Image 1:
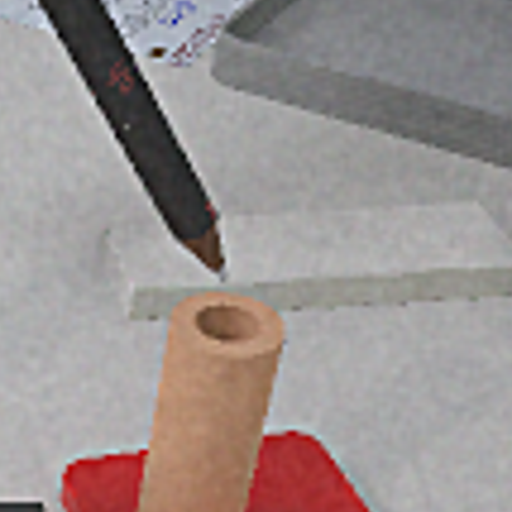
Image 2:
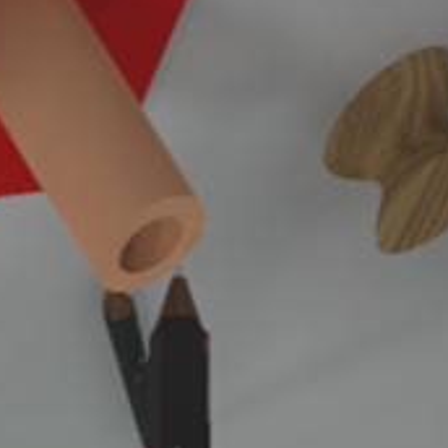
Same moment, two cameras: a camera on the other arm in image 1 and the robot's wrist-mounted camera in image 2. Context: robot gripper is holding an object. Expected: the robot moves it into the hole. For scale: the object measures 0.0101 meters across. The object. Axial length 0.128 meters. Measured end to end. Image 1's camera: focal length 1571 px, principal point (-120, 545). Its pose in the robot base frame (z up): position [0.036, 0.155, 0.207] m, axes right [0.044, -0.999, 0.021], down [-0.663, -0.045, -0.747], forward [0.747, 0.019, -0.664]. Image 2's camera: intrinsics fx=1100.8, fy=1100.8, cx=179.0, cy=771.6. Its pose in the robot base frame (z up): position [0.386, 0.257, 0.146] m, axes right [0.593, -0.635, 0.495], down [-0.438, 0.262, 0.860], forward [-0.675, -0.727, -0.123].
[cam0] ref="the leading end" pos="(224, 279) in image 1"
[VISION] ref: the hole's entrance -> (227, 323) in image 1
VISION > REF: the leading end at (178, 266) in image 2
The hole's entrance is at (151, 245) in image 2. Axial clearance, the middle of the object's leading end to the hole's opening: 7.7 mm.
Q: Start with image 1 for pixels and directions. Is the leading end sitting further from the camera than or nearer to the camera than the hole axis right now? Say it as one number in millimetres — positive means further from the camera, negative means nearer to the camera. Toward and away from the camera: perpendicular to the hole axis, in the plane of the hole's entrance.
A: 2.9

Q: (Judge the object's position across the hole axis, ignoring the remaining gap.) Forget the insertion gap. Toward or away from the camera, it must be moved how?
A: Toward the camera

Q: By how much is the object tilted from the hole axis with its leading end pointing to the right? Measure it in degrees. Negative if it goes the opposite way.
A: 29
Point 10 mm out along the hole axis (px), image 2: (179, 291)

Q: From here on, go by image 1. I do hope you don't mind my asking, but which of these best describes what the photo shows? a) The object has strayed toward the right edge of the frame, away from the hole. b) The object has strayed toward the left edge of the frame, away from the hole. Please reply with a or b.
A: b

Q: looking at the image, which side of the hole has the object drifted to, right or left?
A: left
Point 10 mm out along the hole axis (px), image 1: (236, 278)
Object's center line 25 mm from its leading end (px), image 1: (173, 186)

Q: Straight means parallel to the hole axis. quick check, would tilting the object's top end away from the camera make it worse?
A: no

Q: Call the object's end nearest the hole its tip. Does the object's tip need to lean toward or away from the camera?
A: It needs to lean toward the camera.
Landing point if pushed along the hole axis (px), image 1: (218, 313)
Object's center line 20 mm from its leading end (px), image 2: (178, 355)
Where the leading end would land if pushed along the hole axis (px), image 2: (156, 230)
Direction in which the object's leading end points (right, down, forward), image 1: [0.51, 0.56, 0.65]
